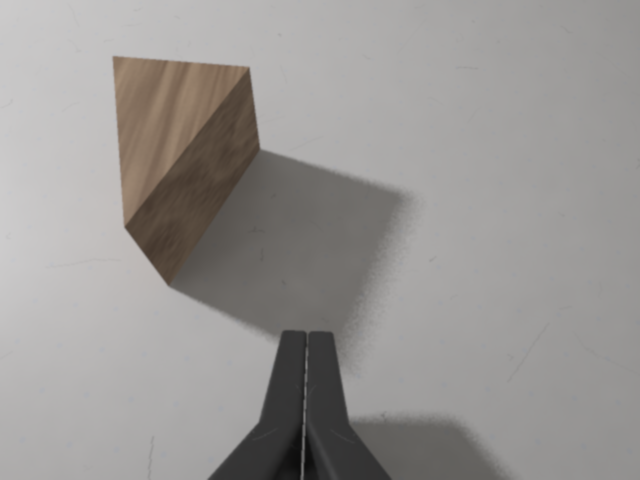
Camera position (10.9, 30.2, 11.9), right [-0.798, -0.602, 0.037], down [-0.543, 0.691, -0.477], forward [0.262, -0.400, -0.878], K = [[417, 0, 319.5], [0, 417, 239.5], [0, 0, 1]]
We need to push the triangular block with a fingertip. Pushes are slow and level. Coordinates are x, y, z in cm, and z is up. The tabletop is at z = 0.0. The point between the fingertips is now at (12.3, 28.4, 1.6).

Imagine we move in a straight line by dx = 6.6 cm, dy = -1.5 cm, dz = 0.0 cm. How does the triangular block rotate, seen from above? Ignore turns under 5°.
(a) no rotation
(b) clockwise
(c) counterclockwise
b

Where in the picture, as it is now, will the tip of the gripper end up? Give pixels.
(164, 183)

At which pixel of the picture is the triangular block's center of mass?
(181, 151)
